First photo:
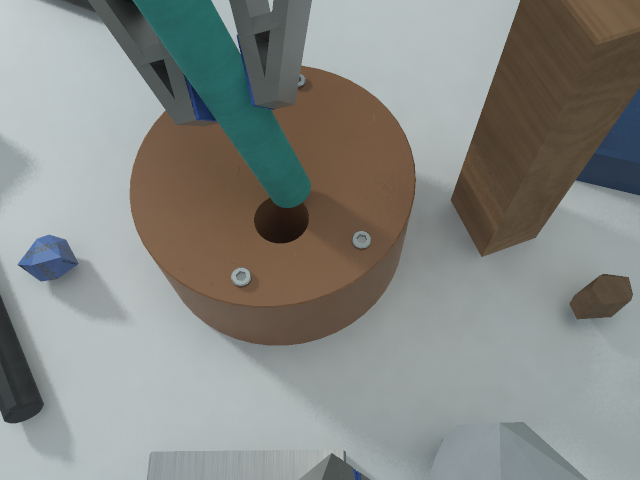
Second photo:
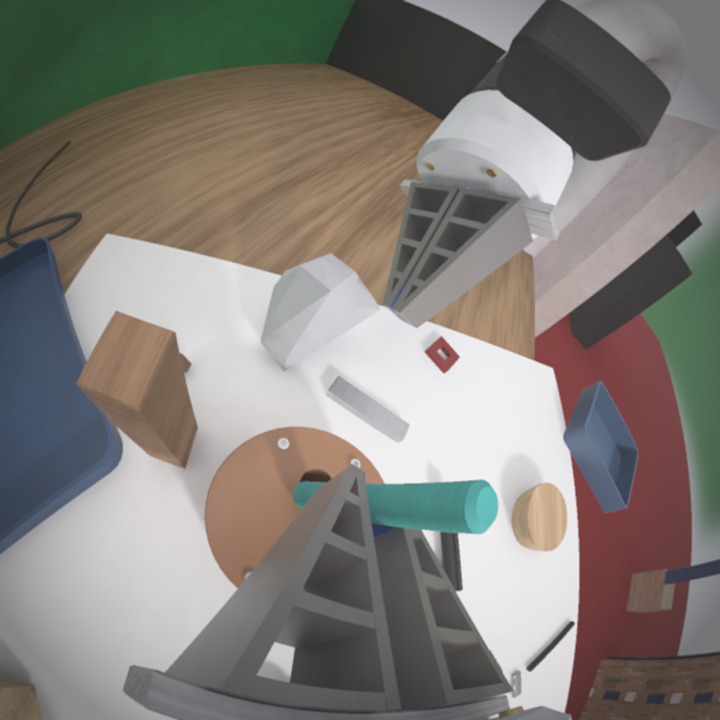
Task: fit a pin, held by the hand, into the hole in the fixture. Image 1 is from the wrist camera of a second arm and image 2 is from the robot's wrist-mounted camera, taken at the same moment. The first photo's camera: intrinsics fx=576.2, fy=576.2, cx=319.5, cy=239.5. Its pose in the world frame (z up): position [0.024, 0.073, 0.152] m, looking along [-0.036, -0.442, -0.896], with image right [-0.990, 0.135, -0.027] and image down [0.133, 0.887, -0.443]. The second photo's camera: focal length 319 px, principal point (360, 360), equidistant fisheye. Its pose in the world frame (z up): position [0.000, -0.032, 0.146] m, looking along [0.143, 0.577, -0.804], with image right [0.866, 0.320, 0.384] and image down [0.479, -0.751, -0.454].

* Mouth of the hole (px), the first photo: (281, 218)
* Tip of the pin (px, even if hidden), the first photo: (292, 192)
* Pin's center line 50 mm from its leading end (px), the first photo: (216, 70)
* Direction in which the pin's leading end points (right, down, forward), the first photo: [0.27, 0.43, 0.86]
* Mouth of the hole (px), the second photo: (316, 486)
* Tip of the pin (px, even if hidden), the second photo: (304, 495)
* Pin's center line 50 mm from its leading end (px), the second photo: (379, 503)
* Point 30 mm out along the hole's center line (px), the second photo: (339, 477)
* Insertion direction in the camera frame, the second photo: [-0.38, 0.45, 0.80]
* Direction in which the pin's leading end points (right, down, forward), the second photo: [-0.57, 0.30, 0.76]
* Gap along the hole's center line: 2.5 mm
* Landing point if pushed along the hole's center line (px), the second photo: (302, 495)
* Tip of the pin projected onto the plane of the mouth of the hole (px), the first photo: (293, 196)
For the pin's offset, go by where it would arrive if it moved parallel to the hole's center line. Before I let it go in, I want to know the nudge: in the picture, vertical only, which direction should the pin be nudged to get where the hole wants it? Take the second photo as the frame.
Up
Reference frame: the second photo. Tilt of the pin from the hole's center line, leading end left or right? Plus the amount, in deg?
Left, 12 deg
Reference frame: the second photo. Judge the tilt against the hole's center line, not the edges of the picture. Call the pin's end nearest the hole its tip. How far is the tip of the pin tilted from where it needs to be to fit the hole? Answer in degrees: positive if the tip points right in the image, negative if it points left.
-12°
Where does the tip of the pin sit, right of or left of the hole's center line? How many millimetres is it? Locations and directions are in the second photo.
Left, 6.0 mm
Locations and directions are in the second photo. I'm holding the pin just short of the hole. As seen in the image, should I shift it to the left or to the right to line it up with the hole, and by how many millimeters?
To the right, 6.0 mm
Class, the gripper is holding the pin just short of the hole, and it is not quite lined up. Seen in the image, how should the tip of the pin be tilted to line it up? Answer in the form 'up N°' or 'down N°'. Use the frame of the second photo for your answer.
down 6°
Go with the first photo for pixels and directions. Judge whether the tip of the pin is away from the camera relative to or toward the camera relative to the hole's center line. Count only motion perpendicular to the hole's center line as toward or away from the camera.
Away
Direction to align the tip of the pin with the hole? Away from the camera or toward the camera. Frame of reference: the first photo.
Toward
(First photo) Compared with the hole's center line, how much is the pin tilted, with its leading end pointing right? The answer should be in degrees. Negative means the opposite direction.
14
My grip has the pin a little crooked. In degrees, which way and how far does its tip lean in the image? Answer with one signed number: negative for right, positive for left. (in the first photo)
-14°
